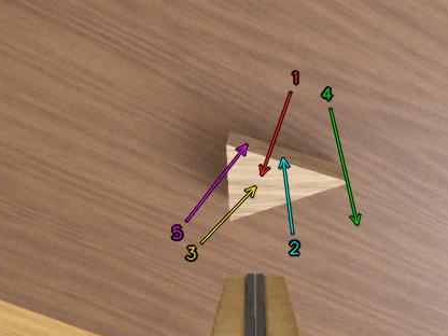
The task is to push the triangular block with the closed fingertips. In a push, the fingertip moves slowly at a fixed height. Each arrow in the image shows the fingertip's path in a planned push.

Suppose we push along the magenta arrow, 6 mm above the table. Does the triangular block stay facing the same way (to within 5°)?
No

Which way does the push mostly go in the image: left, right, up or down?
up

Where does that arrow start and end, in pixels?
From [186, 220] to [246, 145]
